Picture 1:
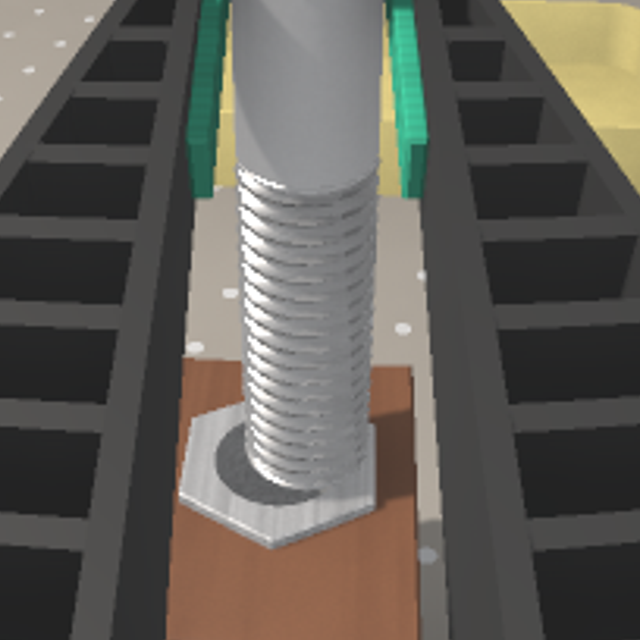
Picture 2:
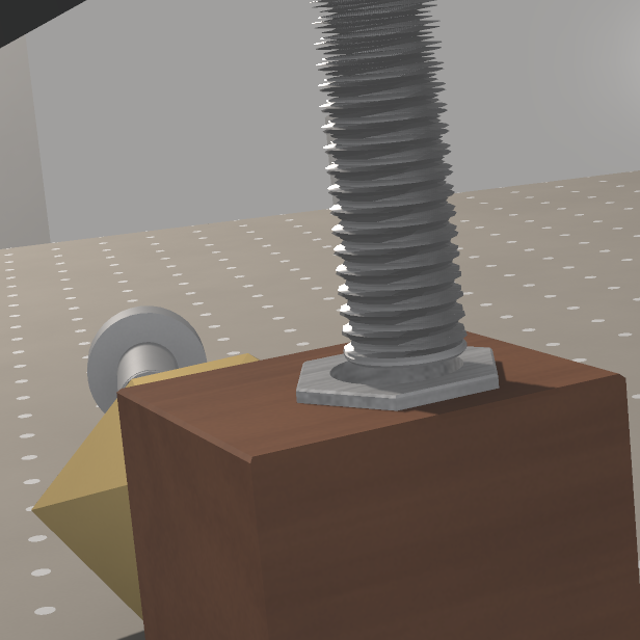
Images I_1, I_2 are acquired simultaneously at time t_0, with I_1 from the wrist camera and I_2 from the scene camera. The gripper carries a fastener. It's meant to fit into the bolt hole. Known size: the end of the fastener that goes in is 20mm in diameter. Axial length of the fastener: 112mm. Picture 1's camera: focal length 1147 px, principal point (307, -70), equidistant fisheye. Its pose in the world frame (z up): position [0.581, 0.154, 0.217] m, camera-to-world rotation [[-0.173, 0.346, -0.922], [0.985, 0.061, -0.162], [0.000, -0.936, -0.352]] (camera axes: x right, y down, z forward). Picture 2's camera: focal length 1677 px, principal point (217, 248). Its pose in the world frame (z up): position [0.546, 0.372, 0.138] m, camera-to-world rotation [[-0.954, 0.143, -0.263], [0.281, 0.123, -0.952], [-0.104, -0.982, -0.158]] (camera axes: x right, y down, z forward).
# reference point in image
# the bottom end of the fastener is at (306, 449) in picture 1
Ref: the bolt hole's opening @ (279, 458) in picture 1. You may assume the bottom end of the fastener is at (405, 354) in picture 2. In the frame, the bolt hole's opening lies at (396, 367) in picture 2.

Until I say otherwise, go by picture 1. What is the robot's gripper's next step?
Shift the fastener 4.5 mm to the left and 0.9 mm further from the camera. Then guide it straight in.

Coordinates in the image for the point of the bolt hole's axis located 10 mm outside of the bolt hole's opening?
(278, 416)

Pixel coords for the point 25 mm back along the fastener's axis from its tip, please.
(306, 336)

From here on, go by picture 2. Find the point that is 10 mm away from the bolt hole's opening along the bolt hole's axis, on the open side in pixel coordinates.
(390, 306)

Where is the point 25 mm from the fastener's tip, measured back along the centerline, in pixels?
(391, 197)

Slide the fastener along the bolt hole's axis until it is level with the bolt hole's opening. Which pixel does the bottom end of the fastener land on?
(407, 372)

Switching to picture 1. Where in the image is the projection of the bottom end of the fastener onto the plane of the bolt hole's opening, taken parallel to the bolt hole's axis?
(306, 461)

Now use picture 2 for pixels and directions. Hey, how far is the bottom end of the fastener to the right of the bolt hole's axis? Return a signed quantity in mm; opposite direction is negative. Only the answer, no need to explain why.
+1.7

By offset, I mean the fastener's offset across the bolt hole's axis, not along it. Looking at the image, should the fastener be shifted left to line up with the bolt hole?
Yes
